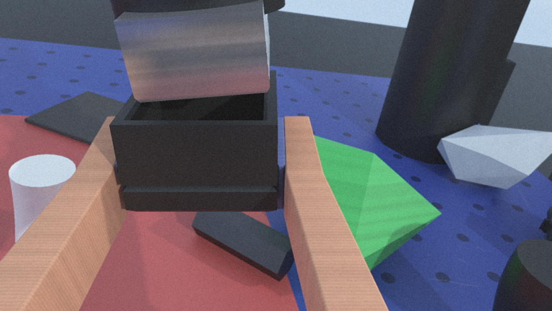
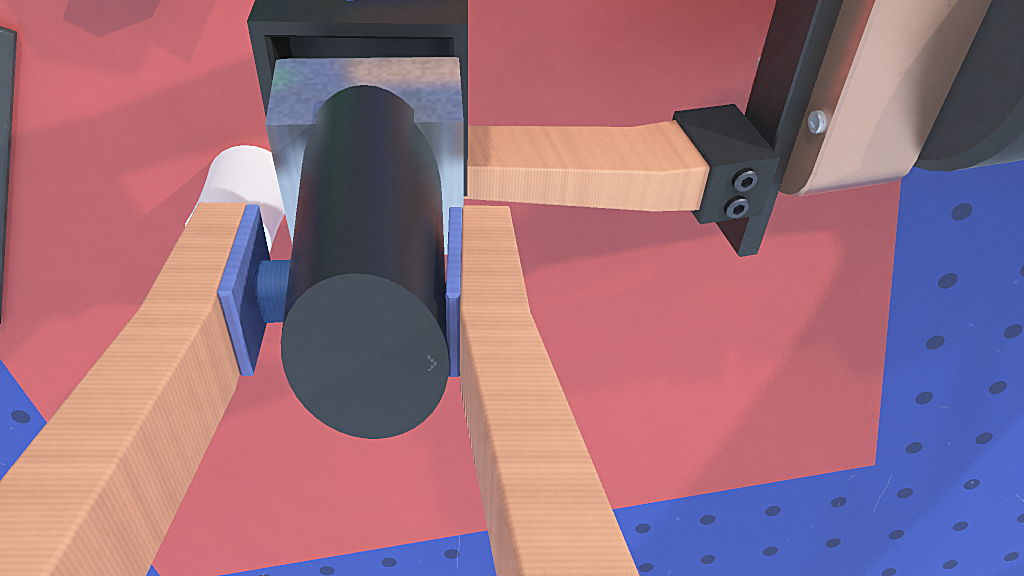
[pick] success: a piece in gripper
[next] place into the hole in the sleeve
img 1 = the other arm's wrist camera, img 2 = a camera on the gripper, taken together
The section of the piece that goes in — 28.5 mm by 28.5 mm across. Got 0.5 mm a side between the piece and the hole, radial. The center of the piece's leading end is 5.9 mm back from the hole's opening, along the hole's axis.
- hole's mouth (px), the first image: (204, 93)
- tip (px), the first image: (210, 73)
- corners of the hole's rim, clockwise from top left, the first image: (157, 74), (264, 74), (263, 118), (128, 118)
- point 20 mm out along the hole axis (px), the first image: (197, 10)
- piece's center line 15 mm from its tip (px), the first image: (199, 9)
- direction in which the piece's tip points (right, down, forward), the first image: [0.09, 0.84, 0.53]
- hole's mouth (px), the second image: (367, 116)
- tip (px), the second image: (375, 125)
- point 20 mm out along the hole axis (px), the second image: (357, 186)
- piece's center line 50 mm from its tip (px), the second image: (367, 364)
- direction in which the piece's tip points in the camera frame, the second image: [-0.08, -0.76, 0.64]
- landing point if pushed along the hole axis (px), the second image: (378, 106)
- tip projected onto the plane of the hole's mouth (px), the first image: (212, 96)
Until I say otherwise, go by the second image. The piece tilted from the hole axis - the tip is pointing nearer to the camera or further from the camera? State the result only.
nearer
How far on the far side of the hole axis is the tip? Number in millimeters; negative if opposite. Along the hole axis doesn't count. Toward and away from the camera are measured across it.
-2
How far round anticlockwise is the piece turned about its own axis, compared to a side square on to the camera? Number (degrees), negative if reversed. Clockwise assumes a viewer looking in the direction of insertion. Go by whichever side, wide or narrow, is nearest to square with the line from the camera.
+6
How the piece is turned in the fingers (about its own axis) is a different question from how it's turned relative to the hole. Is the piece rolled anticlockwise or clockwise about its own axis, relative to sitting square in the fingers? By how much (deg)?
0°
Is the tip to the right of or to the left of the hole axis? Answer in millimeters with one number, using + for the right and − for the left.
+2
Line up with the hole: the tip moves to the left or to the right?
left
